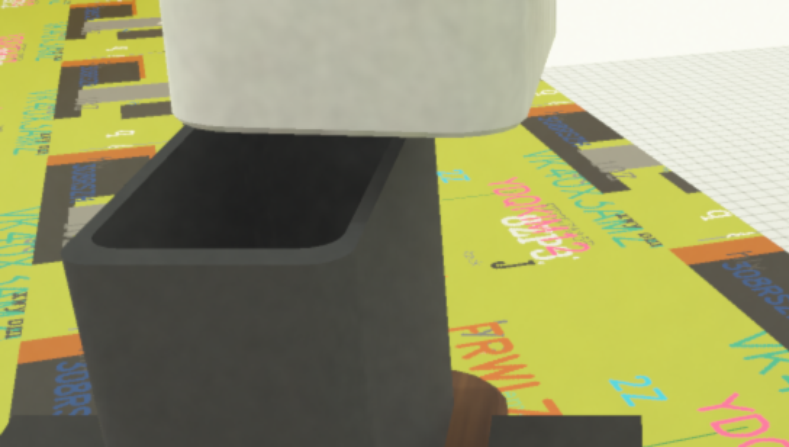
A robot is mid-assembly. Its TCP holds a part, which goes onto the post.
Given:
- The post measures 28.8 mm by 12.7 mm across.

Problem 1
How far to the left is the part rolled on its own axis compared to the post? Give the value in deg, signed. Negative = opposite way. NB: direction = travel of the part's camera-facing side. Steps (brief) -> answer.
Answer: Across its leading end, its midline runs from (253, 64) to (544, 72)
Matched to the post, that would run from (253, 65) to (544, 72)
So it's rolled about 1° to the left
Answer: 1
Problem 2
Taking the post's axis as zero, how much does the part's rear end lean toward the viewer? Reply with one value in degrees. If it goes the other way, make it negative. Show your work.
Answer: If it were straight, the part would be seen about 75° from end-on
It's seen about 80° from end-on
Its rear end leans 80 - 75 = 5° away from the viewer, so its leading end points toward the viewer
Answer: -5
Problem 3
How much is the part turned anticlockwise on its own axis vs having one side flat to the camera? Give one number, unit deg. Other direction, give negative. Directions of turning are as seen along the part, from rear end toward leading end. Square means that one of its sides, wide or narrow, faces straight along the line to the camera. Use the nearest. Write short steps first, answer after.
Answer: Across its leading end, its midline runs from (253, 64) to (544, 72)
Square to the camera, that would run from (248, 69) to (543, 68)
So it's rolled about 10° clockwise
Answer: -10
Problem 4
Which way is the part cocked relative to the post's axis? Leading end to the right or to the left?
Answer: left
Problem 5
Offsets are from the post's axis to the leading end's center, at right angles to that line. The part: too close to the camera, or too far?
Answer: Too far
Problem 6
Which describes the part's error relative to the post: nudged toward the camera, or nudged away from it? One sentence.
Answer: It's nudged away from the camera.
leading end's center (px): (399, 68)
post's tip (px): (278, 152)
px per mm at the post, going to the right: 19.7
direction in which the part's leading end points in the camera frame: [-0.03, 0.92, 0.39]
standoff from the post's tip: 2.7 mm
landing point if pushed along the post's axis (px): (403, 116)
